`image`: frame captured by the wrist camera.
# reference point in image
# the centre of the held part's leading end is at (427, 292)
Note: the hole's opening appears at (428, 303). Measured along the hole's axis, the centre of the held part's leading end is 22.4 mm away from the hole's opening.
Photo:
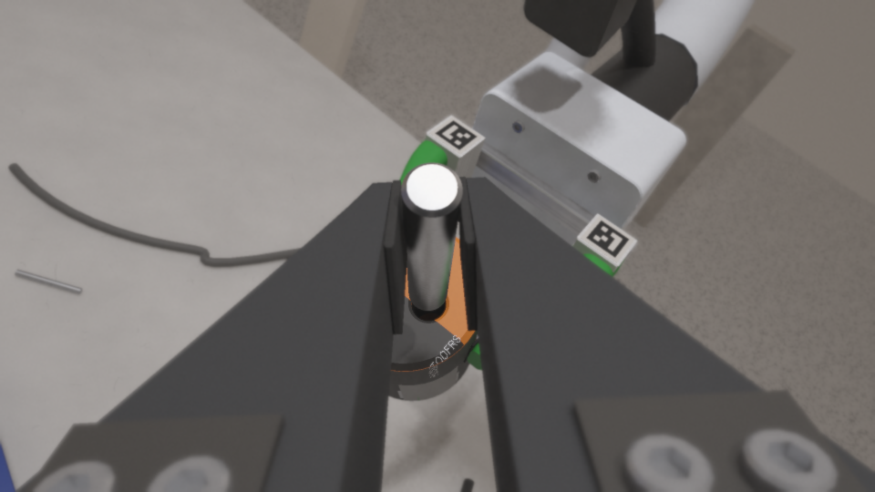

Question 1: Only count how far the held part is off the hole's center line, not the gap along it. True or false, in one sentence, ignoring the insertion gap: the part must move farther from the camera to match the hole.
True, it must move farther from the camera.
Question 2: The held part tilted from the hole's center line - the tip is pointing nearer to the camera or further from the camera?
further
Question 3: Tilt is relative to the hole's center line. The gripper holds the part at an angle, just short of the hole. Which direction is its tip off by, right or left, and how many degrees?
Left, 2 degrees
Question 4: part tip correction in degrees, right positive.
2
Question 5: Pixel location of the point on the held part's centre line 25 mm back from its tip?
(429, 257)
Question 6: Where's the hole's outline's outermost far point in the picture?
(427, 286)
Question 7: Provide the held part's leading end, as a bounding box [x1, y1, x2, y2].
[412, 278, 443, 307]
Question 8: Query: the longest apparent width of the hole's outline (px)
35
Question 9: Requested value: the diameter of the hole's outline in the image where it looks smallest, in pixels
33
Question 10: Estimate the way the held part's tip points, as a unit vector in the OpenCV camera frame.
[-0.03, 0.36, 0.93]
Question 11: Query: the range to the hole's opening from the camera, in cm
16.4 cm
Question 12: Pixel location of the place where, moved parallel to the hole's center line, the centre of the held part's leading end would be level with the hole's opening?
(429, 319)
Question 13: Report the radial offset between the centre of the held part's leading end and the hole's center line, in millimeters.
4.5
